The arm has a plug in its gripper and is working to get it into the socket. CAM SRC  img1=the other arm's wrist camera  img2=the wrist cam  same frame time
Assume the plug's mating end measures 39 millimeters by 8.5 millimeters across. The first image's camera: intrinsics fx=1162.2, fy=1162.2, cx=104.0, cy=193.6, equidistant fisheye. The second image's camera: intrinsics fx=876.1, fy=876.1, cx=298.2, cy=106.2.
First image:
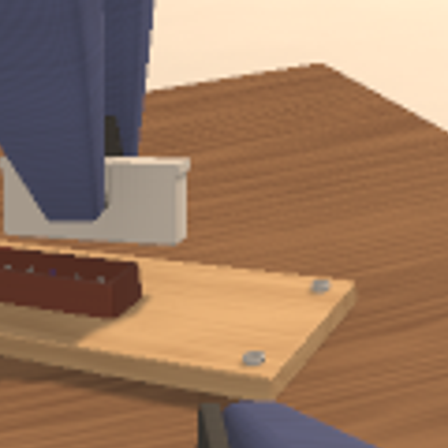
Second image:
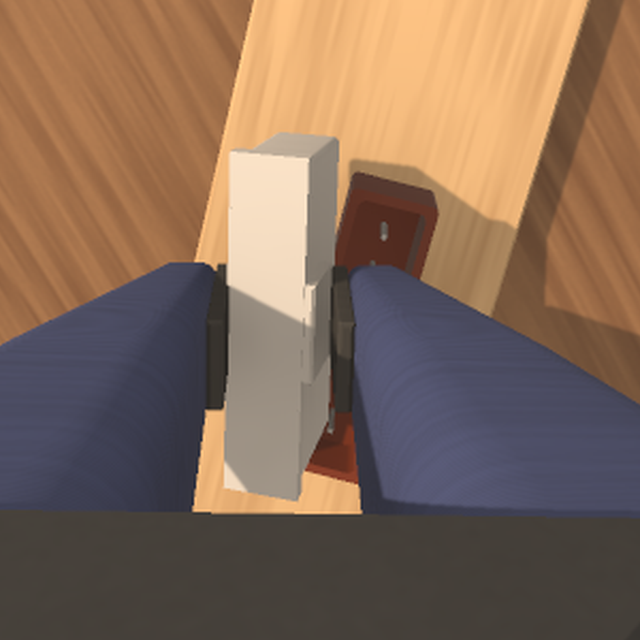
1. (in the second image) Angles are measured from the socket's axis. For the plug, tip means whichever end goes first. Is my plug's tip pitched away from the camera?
Yes.
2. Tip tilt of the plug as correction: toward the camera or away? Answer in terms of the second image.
As correction, the tip should be tilted 2° toward the camera.
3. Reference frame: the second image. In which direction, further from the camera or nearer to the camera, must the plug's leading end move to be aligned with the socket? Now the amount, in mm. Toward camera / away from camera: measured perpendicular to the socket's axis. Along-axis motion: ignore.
9.6 mm further
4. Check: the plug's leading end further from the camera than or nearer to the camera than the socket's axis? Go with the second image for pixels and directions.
Nearer
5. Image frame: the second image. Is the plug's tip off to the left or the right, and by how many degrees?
The right, 11°
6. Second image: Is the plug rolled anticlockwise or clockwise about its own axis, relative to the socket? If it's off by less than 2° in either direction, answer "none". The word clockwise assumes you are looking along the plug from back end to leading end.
Anticlockwise
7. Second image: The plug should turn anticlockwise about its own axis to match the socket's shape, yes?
No
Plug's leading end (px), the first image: x=94, y=236
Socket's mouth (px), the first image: x=40, y=263
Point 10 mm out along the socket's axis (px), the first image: x=33, y=219
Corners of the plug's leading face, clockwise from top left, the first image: x=3, y=235, x=19, y=227, x=187, y=237, x=175, y=246
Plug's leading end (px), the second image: x=302, y=279
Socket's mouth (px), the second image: x=356, y=341
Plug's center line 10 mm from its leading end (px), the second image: x=281, y=307
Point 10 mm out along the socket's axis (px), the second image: x=355, y=379
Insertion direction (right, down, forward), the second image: [0.08, -0.21, 0.98]
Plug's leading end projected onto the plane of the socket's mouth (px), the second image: x=304, y=270
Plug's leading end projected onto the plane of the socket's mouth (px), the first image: x=96, y=250
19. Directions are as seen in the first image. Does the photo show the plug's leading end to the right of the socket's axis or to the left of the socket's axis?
Right
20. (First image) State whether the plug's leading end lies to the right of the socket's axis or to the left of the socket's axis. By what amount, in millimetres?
12.2 mm right
